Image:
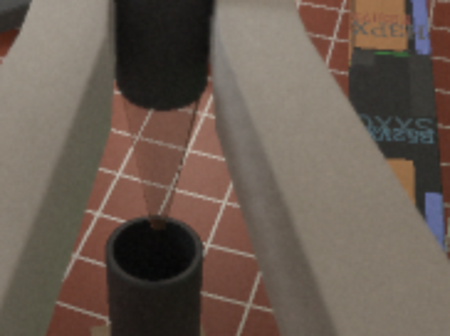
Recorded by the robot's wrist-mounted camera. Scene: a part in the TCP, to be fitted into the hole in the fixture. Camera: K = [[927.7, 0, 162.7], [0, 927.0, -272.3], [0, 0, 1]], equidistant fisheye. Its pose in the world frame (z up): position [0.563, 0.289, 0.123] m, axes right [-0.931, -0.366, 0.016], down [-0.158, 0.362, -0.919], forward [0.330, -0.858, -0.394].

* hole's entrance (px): (154, 249)
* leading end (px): (158, 224)
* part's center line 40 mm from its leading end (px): (162, 45)
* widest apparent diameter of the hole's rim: 84 px
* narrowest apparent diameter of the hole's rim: 62 px
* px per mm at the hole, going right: 6.2
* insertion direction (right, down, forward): [0.00, 0.94, 0.33]
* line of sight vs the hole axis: 39 degrees
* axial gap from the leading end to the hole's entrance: 3.4 mm
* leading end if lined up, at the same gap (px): (154, 236)
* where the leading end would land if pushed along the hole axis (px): (158, 237)
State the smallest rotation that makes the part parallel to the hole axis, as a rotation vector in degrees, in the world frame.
[2, 2, 0]
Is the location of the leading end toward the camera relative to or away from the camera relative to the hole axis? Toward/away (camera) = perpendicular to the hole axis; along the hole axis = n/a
away
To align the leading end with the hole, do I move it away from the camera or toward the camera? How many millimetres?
toward, 2.6 mm
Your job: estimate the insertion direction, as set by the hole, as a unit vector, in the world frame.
[-0.04, 0.06, -1.00]
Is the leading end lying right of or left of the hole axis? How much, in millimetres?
right, 0.6 mm
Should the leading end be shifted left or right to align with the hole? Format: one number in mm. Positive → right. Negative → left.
-0.6
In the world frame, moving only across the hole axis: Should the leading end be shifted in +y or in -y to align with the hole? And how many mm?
+y, 2.7 mm
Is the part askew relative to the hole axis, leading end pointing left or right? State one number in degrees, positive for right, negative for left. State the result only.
-1
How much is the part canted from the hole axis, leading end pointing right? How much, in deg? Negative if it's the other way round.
-1
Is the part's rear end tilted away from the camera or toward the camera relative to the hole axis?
toward
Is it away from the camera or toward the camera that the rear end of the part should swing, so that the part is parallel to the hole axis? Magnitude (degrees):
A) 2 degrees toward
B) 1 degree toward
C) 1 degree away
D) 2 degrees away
D
